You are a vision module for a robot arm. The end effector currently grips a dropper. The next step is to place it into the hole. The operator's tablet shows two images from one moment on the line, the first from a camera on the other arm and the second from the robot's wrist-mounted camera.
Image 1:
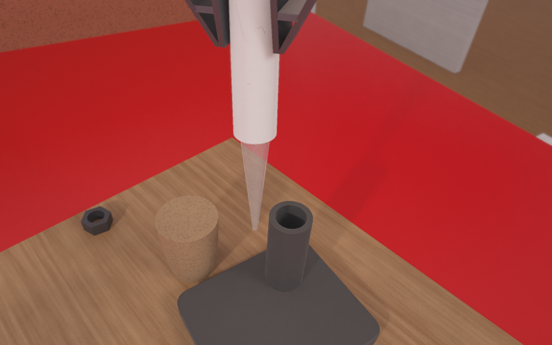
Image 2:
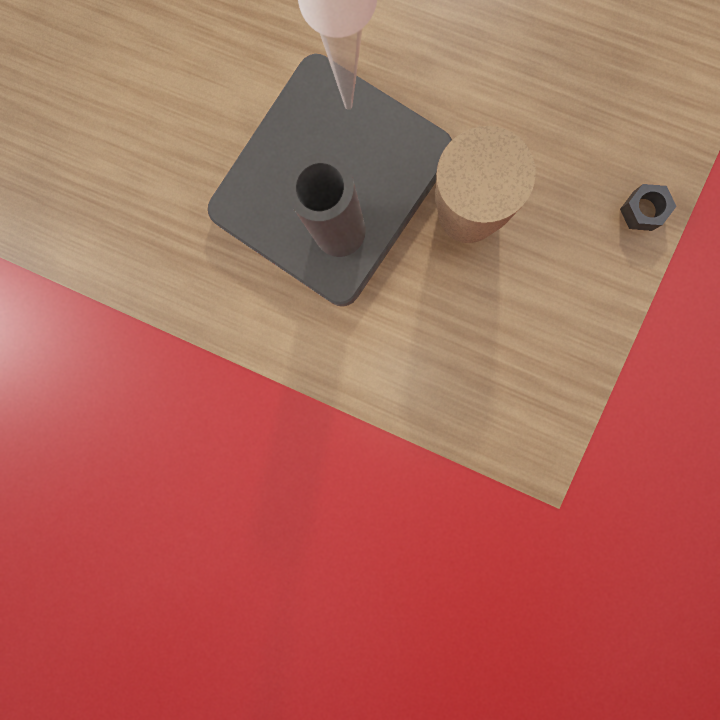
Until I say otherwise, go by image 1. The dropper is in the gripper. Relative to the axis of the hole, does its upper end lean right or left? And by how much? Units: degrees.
2 degrees left
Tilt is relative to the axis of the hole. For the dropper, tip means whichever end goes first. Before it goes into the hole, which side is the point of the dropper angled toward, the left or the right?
It's angled toward the right.
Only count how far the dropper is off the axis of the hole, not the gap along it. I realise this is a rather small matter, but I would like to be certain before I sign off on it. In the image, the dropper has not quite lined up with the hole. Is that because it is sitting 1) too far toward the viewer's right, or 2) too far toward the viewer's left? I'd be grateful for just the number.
2
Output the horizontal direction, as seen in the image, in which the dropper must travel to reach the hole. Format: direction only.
right
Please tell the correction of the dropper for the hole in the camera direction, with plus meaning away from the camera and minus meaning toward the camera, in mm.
+16.9 mm
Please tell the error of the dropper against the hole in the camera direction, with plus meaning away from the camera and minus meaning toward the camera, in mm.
-16.9 mm
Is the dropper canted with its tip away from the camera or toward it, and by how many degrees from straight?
Tip toward the camera, 6°
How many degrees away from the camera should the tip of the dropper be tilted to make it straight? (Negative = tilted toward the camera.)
6°
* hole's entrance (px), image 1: (291, 216)
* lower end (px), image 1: (255, 228)
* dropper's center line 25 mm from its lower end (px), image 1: (255, 183)
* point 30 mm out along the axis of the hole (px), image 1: (296, 171)
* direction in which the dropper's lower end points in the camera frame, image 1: [-0.03, 0.81, 0.58]
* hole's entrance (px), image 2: (319, 187)
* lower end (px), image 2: (348, 105)
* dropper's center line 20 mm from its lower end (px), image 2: (345, 71)
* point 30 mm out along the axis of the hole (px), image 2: (300, 144)
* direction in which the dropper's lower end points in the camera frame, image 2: [0.02, -0.07, 1.00]
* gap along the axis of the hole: 8.7 mm
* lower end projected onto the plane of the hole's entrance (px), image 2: (351, 120)
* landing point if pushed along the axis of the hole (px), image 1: (254, 240)
